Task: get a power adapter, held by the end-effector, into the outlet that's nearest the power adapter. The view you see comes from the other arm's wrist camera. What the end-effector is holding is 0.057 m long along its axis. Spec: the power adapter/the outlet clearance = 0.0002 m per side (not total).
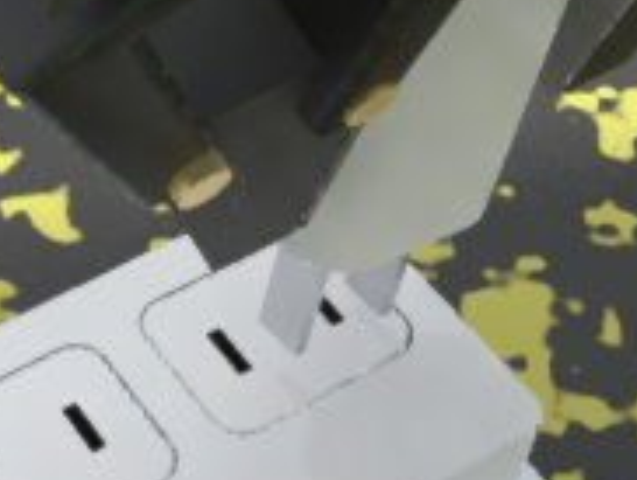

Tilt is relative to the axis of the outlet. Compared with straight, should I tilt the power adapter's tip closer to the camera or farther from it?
Farther from the camera.

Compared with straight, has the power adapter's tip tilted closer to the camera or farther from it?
Closer to the camera.

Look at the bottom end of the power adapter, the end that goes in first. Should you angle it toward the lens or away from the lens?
away

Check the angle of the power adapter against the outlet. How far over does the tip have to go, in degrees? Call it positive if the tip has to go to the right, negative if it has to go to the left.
+7°

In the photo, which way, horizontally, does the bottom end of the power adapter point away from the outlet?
Left

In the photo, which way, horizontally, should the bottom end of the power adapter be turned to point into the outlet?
Right

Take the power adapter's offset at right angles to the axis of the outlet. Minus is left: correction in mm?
-5 mm

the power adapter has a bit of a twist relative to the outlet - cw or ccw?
ccw

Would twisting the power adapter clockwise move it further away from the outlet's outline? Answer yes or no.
No

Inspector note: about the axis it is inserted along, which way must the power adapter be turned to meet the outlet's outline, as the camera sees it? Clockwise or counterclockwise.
clockwise

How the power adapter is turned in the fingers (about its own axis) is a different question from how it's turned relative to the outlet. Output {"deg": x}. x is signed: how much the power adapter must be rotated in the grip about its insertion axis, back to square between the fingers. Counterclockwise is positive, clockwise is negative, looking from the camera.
{"deg": -4}

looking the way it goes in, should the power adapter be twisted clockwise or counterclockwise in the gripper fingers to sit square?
clockwise
